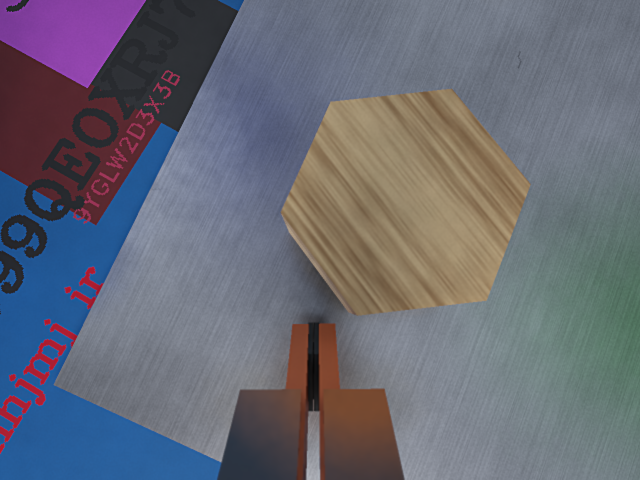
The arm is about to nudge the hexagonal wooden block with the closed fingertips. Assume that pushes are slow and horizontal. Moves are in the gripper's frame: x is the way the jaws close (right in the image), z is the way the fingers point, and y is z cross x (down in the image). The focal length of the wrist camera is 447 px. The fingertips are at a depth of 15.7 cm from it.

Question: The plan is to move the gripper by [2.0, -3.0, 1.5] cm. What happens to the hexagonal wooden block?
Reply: It slides along with almost no turn.

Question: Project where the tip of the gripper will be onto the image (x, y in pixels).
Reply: [369, 254]

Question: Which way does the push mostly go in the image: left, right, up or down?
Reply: up

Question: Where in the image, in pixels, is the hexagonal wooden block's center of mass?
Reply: [395, 211]

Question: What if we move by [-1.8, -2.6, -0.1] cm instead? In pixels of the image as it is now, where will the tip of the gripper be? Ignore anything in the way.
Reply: [259, 283]

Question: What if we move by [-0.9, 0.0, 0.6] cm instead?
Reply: [289, 340]
